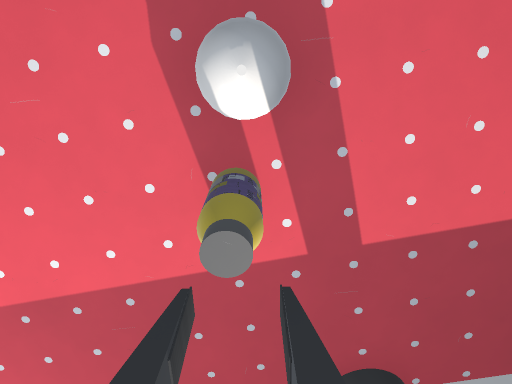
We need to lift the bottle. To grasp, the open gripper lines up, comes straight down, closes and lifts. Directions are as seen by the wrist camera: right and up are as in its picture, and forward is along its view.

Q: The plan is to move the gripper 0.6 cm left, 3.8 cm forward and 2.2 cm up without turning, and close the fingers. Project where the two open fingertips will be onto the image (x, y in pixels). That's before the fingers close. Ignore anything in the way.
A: (195, 238) and (263, 237)

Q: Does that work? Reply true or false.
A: true
